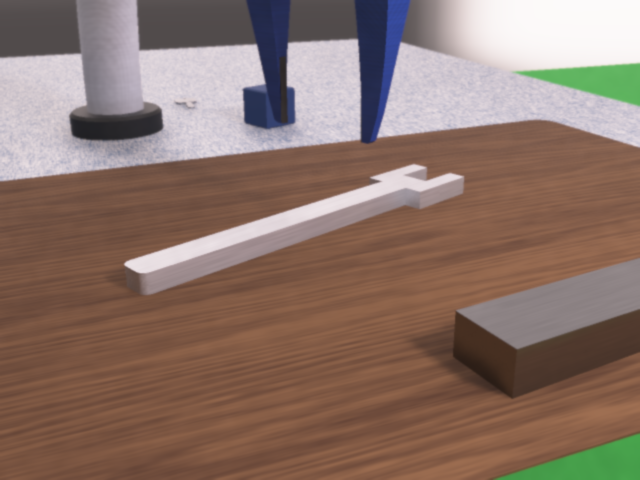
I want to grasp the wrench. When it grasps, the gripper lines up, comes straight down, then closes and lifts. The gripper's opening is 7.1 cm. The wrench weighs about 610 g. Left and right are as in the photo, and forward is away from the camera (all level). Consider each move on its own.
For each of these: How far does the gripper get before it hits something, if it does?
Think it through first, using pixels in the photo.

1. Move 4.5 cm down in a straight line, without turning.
Path of the gripper's tip: (322, 132) to (322, 200)
Height above the table: 6.1 cm to 1.7 cm
Nothing is in the way.
Answer: All the way

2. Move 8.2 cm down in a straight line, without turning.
Path of the gripper's tip: (322, 132) to (323, 253)
Height above the table: 6.1 cm to -2.0 cm
After 6.2 cm, a finger hits the table at (285, 213).
Answer: About 6.2 cm
